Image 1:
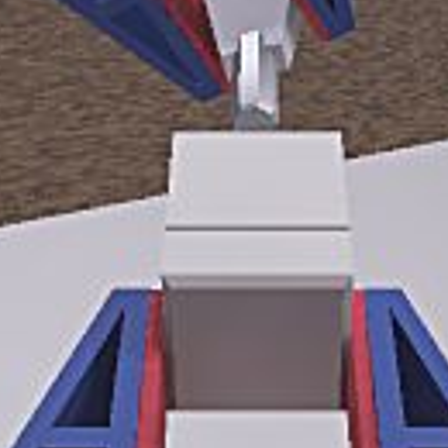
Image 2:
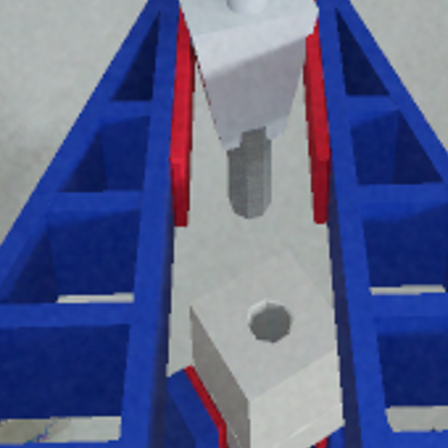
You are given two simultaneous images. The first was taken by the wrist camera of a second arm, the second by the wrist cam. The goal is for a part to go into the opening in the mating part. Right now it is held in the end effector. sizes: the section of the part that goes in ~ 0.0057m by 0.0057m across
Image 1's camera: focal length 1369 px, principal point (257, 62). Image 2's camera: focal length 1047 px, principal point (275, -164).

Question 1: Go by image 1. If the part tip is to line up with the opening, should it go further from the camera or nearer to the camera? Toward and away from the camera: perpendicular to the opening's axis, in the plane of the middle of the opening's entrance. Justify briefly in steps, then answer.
Image 1: tip at (254, 123), opening at (257, 199)
Image 2: tip at (250, 204), opening at (269, 320)
Let g be the gap along the axis, d the offset away from image 1's camera, and s the offset to the right in image 1
s ≈ -0.3 mm
In image 1 it looks 9.5 mm out along the axis: 0.61 g - 0.8 d = 9.5
In image 2 it looks 15.1 mm out along the axis: 0.54 g + 0.71 d + 0.44 s = 15.1
Solving: g = 21.9 mm, d = 4.8 mm
Final answer: nearer
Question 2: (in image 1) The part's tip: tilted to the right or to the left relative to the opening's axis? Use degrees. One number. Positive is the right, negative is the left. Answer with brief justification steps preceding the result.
Tip at (254, 123)
30 mm back along its center line: (254, 7)
If it were straight, that would be at (254, 7)
The difference has a component of 0.0 px to the right
At about 6.91 px/mm, that's 0.0 / 6.91 = 0.0 mm
Its tail end leans asin(0.0 / 30) = 0° that way
Final answer: 0
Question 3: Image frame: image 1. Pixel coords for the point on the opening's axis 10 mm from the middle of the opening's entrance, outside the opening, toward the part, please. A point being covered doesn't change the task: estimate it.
(257, 147)
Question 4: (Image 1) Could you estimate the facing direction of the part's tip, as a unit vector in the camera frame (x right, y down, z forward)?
[0.00, 0.52, -0.85]
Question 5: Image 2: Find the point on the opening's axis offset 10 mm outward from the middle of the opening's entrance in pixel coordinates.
(269, 279)
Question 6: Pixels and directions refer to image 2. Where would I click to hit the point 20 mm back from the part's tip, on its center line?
(248, 105)
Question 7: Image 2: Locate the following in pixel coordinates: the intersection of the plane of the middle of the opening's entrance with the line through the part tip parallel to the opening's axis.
(251, 297)
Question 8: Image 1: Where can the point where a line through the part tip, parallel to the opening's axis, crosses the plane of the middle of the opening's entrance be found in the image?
(254, 233)
